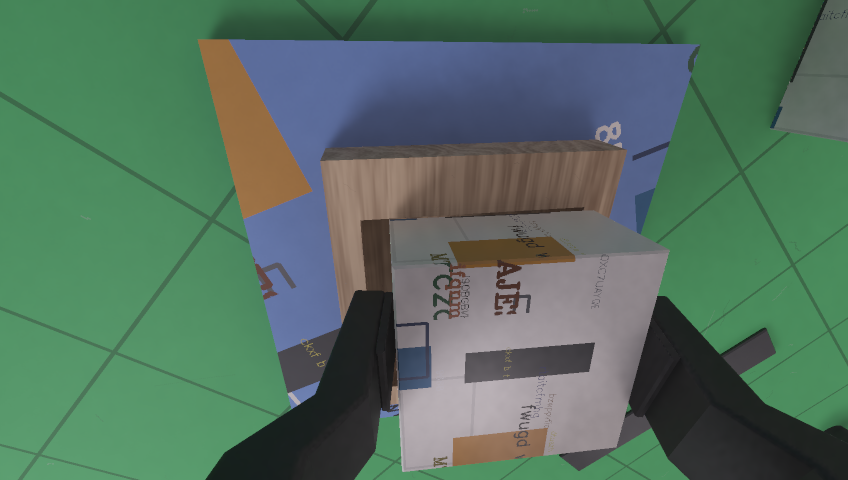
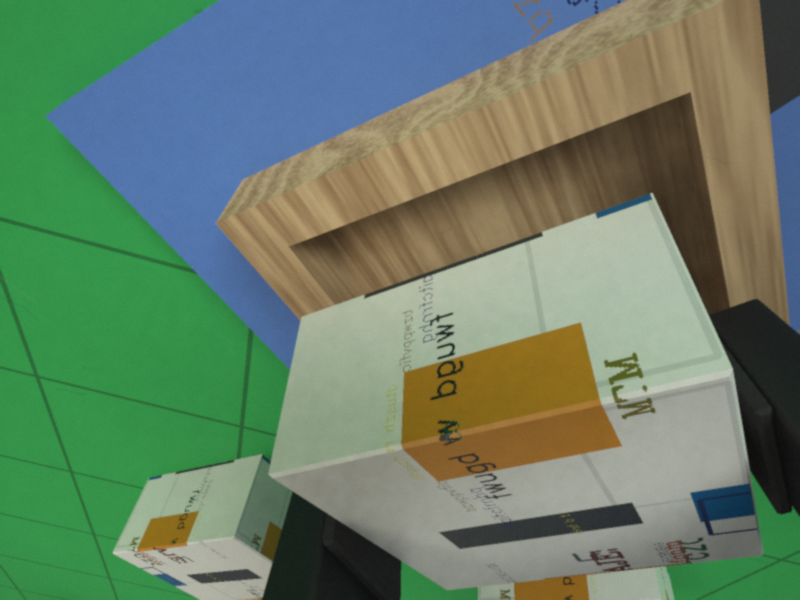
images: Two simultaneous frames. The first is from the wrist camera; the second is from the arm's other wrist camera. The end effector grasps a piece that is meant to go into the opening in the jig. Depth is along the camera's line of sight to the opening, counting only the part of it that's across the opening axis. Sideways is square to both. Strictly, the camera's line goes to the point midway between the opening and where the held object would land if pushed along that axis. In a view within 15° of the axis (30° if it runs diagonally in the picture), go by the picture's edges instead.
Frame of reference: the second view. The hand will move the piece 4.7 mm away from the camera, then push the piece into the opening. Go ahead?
No. That move goes the wrong way. Swing the piece's tail end 4 degrees left and 4 degrees toward the camera, pivoting on its leading end. Move the piece 4.7 mm toward the camera. Then guide it straight in.
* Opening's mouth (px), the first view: (470, 306)
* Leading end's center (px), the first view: (487, 304)
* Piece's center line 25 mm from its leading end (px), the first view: (521, 369)
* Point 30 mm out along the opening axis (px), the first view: (508, 394)
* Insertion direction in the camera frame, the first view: [-0.15, -0.45, 0.88]
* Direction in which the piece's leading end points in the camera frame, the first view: [-0.11, -0.37, 0.92]
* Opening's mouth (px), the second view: (529, 321)
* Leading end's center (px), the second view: (517, 361)
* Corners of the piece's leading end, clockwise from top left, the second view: (301, 314), (651, 190), (704, 401), (443, 456)
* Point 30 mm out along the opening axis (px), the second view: (540, 493)
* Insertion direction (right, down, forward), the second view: [0.12, -0.69, 0.72]
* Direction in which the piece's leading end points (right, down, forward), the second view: [0.04, -0.74, 0.68]
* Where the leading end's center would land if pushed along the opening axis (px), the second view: (517, 341)
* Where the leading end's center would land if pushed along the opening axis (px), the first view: (482, 294)
